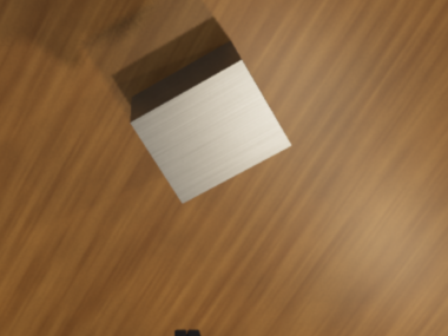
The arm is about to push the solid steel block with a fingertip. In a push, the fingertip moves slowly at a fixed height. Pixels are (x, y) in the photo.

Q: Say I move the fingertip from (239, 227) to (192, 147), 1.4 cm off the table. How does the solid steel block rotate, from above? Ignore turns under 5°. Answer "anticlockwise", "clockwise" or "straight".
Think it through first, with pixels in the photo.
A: In the photo, it goes mostly up.
The center of mass is at (207, 120).
The push's line passes left of the center of mass.
Pushing up, left of the center of mass, turns it clockwise.
Answer: clockwise
